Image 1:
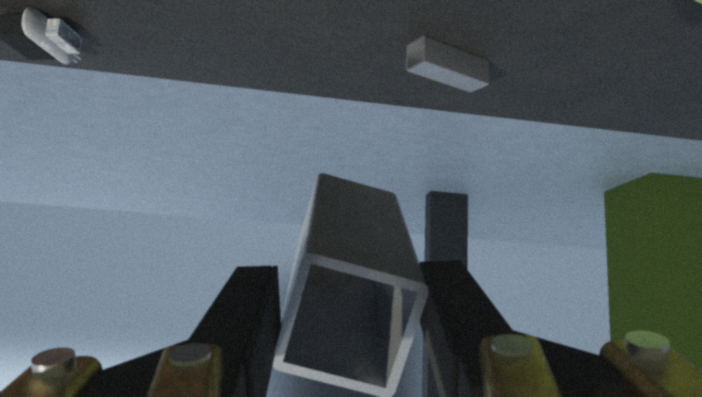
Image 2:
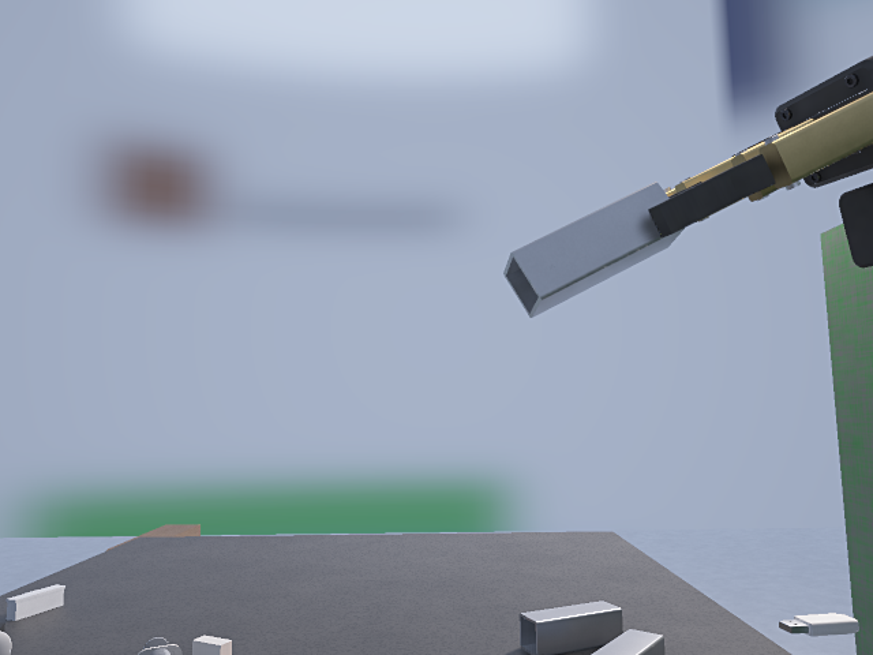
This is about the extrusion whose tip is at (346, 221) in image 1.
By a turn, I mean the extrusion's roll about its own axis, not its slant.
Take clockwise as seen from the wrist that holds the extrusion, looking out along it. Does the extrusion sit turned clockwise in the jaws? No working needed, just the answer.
Yes
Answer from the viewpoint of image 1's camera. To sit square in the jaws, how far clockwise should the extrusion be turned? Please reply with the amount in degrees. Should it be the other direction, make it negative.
-18
